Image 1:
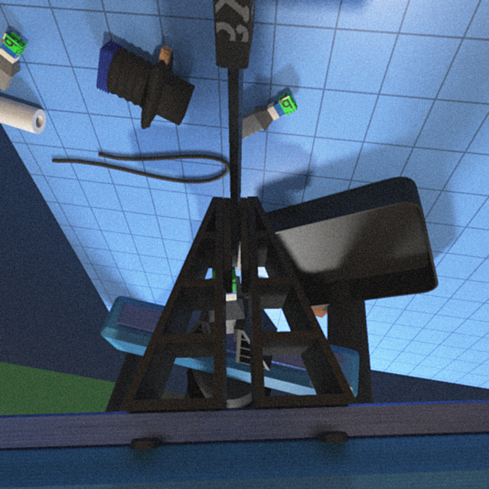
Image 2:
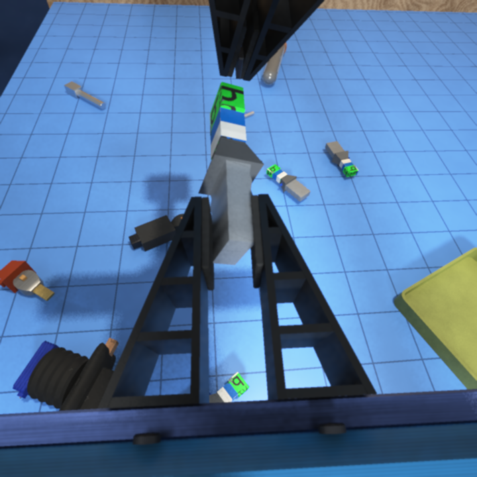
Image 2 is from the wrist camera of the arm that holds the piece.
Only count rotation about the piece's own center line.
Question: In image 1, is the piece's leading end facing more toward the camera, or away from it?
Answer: Toward
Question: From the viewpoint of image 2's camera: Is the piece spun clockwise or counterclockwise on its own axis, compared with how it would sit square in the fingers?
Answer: Clockwise
